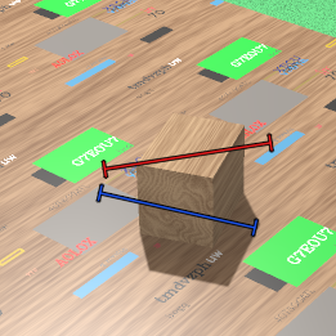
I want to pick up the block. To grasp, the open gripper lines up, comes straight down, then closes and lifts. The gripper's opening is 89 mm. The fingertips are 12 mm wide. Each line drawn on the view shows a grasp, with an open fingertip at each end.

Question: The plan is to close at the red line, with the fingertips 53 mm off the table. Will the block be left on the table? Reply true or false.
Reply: true
